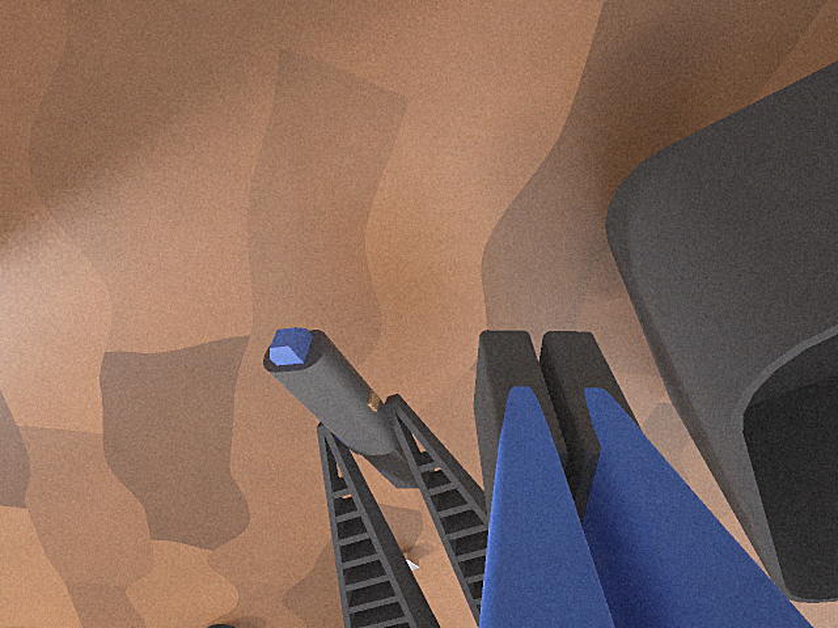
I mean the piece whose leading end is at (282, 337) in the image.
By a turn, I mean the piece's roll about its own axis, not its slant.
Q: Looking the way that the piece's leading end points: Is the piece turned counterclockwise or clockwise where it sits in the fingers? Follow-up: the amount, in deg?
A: counterclockwise, 16.8 degrees
